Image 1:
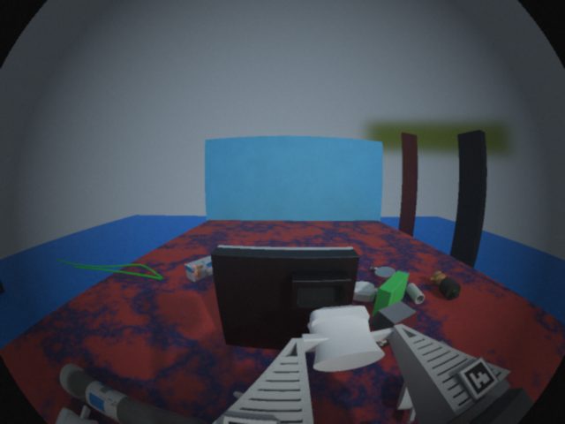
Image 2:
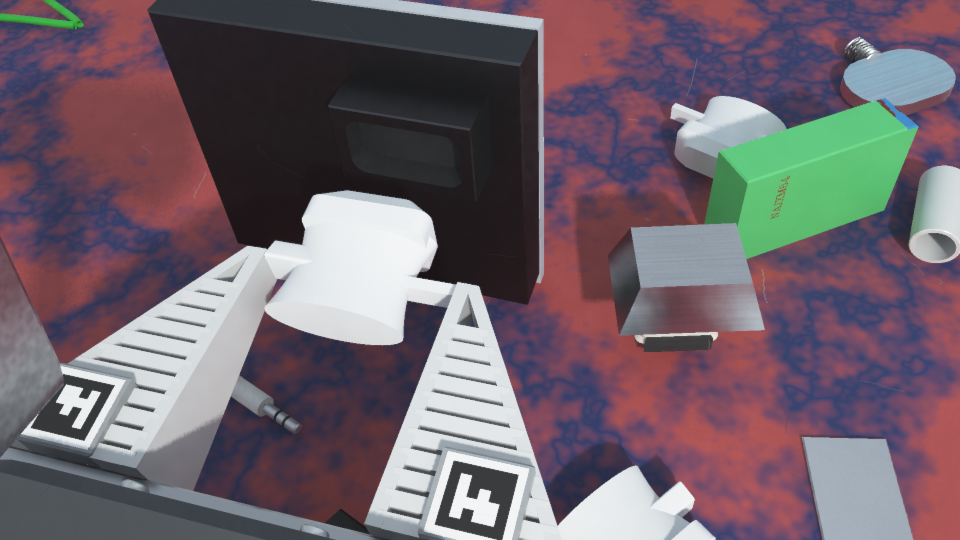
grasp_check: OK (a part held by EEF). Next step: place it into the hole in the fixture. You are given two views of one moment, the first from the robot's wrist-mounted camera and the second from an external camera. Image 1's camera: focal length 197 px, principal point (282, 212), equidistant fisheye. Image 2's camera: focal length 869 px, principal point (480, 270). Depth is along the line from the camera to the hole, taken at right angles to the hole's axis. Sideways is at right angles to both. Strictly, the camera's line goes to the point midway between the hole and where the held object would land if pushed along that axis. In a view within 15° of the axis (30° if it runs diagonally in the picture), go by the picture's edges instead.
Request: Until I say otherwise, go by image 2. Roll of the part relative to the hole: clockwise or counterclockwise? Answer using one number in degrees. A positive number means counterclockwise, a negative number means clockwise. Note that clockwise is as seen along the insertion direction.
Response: 0

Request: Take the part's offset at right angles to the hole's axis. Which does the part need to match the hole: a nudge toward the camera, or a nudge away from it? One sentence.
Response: It needs a nudge away from the camera.

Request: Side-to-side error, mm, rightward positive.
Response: 2 mm

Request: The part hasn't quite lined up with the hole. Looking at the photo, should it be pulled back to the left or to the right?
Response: It should be pulled back to the left.

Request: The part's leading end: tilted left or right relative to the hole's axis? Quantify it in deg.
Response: 5° left

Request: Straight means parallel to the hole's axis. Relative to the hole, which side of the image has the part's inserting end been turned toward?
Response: Left

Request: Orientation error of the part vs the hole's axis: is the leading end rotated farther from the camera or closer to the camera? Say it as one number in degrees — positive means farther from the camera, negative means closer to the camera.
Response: -5

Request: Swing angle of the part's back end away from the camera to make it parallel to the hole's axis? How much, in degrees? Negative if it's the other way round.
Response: -5
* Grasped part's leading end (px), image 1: (335, 313)
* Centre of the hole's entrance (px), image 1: (321, 297)
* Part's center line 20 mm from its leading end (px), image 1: (344, 340)
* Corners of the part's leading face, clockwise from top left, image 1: (320, 307), (353, 304), (350, 317), (318, 320)
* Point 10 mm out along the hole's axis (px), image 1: (323, 305)
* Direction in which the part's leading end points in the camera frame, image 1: [0.00, -0.27, 0.96]
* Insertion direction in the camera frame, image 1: [0.04, -0.16, 0.99]
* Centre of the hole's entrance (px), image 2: (403, 155)
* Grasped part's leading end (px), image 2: (381, 208)
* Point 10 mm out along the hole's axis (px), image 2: (389, 180)
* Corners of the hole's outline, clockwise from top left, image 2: (342, 119), (457, 138), (462, 190), (354, 170)
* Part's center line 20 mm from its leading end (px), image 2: (352, 276)
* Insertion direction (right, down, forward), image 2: [0.31, -0.73, 0.61]
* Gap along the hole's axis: 25 mm
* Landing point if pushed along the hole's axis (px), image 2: (417, 142)
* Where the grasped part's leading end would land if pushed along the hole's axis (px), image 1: (328, 290)
